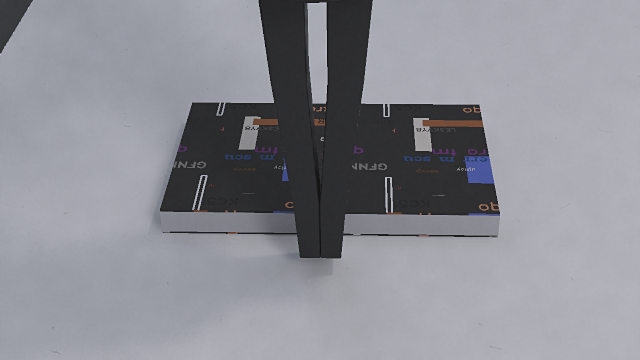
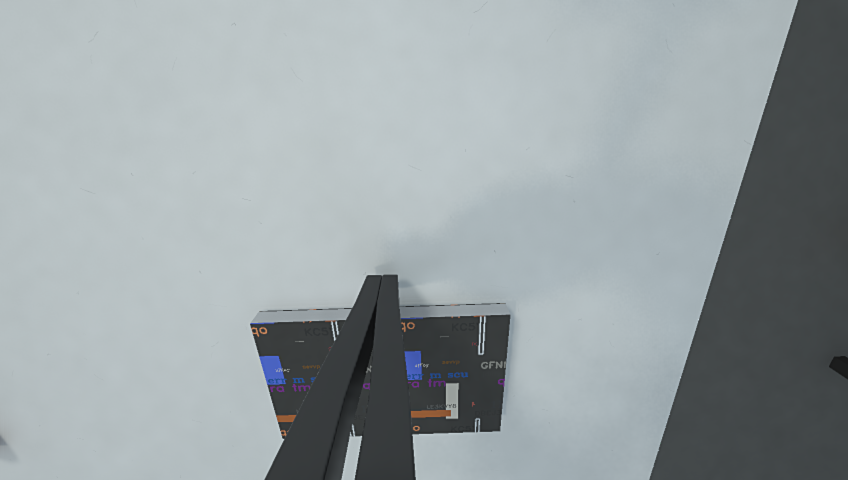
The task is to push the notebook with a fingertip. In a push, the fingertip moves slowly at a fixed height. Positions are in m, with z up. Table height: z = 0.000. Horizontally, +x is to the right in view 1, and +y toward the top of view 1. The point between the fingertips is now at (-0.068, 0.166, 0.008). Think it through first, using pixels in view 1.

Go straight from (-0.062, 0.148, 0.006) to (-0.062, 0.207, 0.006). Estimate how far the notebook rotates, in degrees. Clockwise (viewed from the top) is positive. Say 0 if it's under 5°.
Center of mass: (332, 164)
Path: (335, 280) to (333, 198)
The line of the push goes through the center of mass.
That leaves almost no lever to turn it.
Answer: 0
